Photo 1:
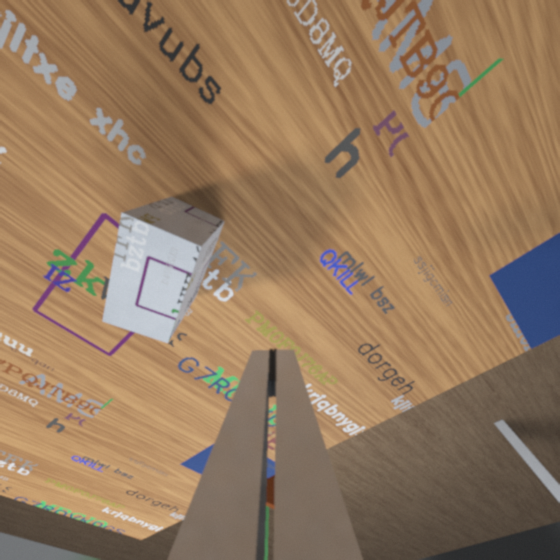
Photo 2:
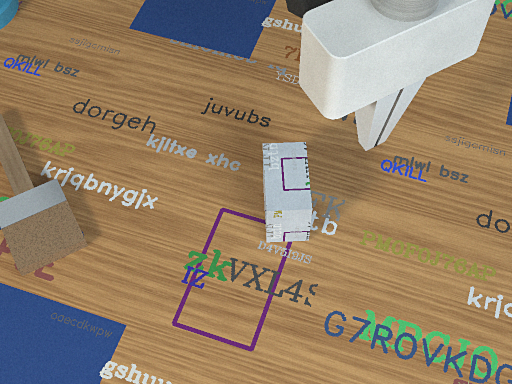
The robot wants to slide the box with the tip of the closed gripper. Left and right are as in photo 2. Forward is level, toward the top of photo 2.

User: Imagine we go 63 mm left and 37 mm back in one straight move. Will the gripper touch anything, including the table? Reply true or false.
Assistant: false
